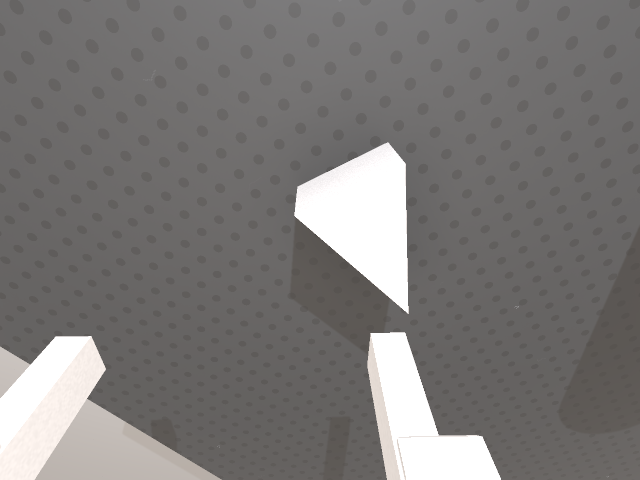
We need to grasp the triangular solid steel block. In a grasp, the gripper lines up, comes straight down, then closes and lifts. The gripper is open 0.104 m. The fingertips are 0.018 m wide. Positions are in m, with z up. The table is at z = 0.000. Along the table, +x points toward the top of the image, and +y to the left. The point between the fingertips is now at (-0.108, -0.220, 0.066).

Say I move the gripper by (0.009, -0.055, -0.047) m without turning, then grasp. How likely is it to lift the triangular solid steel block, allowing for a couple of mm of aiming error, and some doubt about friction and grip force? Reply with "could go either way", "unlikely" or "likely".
could go either way

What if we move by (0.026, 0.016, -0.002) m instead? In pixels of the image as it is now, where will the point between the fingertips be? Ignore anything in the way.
(180, 294)

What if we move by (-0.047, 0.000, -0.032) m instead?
(257, 365)
